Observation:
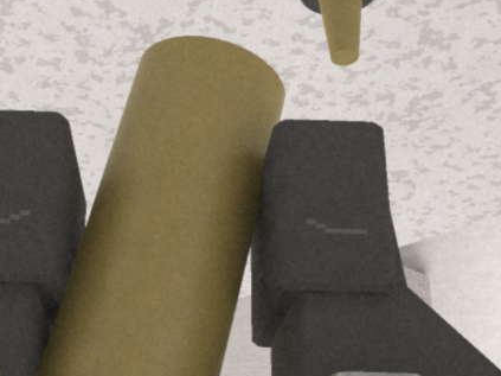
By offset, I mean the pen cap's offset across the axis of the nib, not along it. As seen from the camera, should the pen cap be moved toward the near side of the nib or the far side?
far
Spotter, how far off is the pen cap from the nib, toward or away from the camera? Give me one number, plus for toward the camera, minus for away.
+4.2 mm
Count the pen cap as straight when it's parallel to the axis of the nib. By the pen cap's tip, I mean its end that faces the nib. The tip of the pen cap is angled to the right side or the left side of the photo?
It is angled to the right side.
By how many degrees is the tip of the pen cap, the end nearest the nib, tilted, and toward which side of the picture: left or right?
13° to the right
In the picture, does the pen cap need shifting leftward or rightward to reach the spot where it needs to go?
It needs shifting rightward.
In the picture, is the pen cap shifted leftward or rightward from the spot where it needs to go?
It's shifted leftward.
